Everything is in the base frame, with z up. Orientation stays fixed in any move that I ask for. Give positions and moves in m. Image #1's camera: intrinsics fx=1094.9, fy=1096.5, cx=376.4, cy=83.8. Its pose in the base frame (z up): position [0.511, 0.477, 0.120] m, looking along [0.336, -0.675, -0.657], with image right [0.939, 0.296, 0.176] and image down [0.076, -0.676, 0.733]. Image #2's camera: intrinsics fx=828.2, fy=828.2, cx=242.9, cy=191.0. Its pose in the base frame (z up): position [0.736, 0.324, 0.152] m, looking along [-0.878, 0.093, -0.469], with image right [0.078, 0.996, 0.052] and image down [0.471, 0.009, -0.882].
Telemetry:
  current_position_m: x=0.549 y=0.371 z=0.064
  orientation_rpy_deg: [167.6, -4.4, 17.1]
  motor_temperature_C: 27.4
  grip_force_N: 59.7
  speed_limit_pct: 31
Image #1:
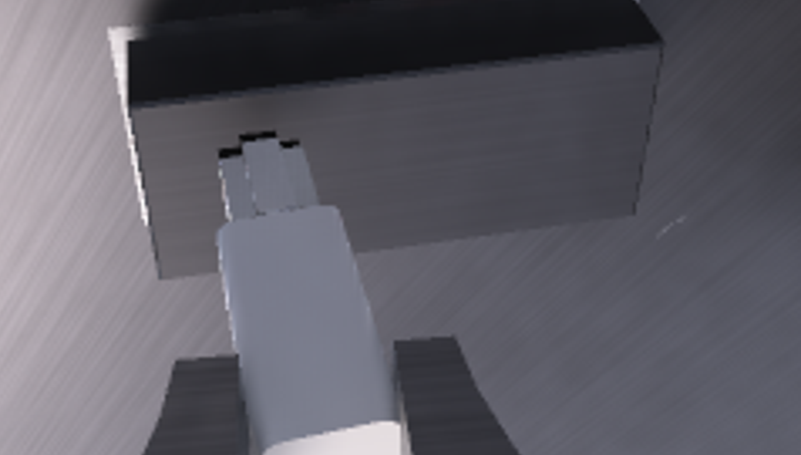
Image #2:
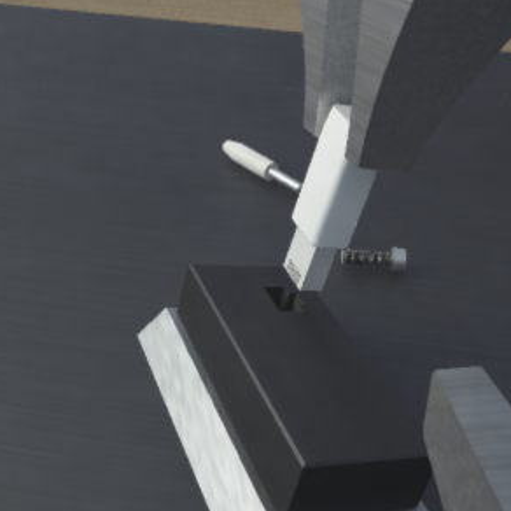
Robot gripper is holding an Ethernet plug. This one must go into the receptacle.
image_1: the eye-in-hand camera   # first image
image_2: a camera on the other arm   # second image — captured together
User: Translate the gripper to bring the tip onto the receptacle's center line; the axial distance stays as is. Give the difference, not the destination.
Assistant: x=0.001 y=-0.004 z=0.001

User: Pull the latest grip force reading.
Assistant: 59.7 N
